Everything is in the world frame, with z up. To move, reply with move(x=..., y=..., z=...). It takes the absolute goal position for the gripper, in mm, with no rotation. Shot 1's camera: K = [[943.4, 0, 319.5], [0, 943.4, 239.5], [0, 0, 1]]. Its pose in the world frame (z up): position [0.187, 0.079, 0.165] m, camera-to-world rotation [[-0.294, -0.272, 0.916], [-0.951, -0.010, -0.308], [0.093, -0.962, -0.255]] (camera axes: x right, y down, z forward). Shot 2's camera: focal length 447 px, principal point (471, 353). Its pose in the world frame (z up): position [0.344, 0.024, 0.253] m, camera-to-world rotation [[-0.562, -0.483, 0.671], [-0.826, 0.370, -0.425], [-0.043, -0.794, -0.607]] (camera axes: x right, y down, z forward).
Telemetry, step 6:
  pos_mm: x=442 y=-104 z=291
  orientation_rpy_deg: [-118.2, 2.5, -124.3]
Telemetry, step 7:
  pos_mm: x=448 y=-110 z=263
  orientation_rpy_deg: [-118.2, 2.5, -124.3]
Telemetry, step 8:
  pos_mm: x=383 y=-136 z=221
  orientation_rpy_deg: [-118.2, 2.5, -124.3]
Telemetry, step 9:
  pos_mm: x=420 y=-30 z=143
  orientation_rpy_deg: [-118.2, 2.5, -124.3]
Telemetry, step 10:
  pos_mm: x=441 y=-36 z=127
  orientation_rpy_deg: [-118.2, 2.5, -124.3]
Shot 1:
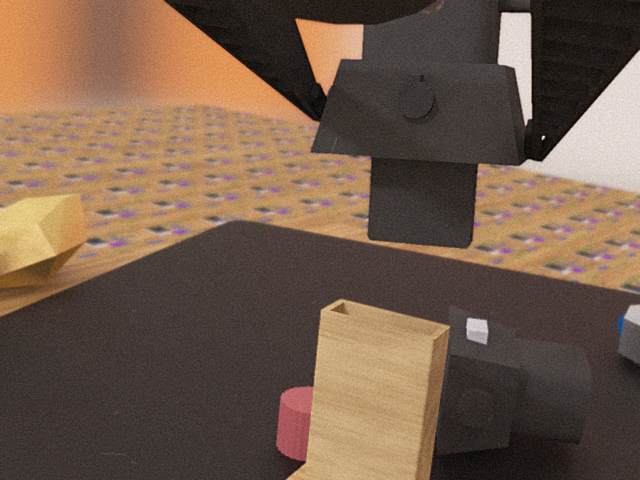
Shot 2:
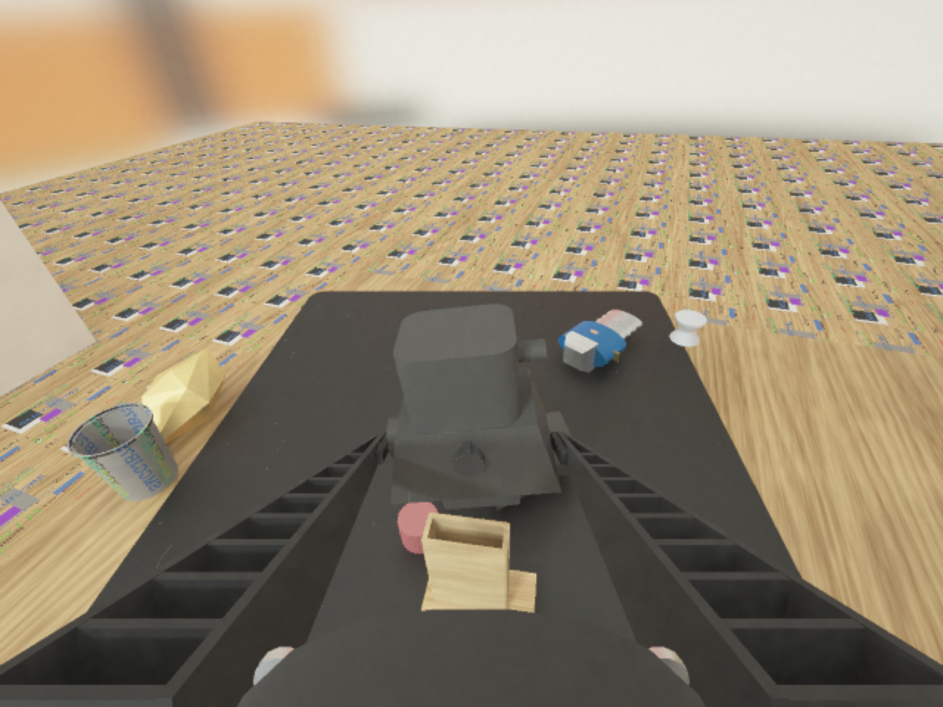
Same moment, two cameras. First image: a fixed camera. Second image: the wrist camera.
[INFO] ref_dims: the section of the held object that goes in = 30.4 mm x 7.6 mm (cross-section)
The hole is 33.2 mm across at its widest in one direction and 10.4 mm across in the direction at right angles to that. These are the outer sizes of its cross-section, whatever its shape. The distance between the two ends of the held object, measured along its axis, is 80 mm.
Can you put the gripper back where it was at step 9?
move(x=420, y=-30, z=143)
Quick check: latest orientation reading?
[-118.2, 2.5, -124.3]
